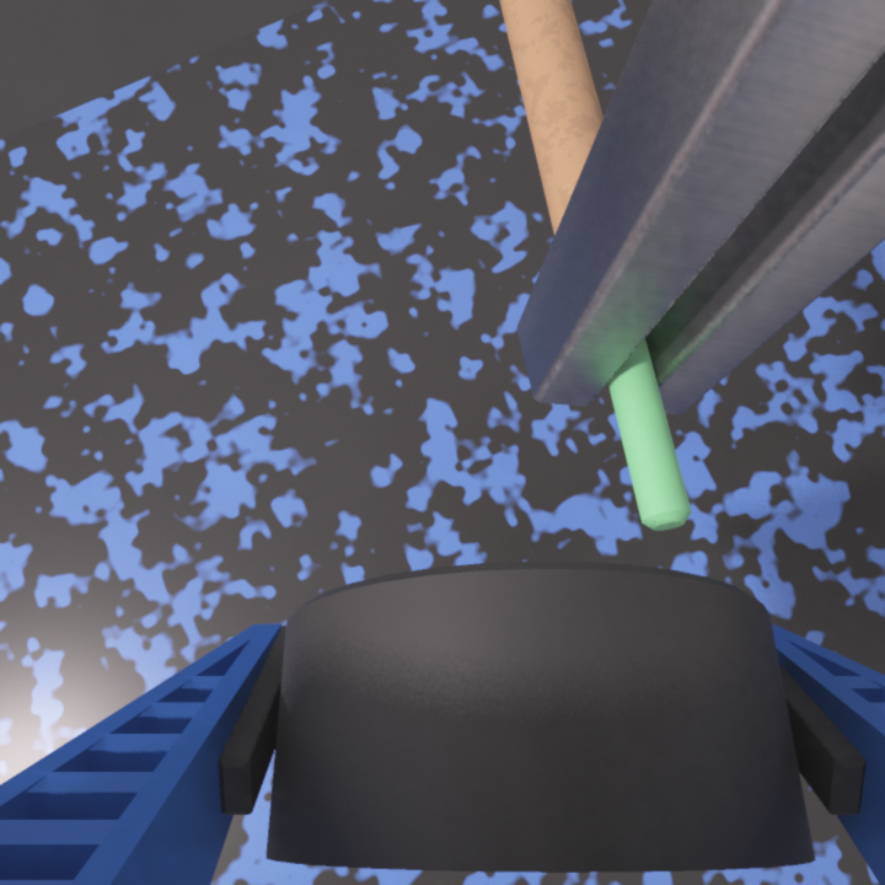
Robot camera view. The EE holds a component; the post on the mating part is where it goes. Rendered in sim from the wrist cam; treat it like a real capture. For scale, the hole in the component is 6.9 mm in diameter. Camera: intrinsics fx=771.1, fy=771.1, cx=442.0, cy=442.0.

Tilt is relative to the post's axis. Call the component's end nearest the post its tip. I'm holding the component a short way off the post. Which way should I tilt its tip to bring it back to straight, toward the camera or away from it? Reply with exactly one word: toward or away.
toward
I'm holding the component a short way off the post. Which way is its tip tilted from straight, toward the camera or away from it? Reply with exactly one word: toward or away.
away
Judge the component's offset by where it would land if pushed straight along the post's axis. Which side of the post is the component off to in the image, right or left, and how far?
Left, 16.1 mm
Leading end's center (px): (521, 626)
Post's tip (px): (668, 526)
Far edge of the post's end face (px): (668, 529)
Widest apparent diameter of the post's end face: 32 px
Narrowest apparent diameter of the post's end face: 7 px
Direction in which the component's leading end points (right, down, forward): [0.00, -0.90, 0.43]
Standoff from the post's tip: 7.6 mm
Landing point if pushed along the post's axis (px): (507, 551)
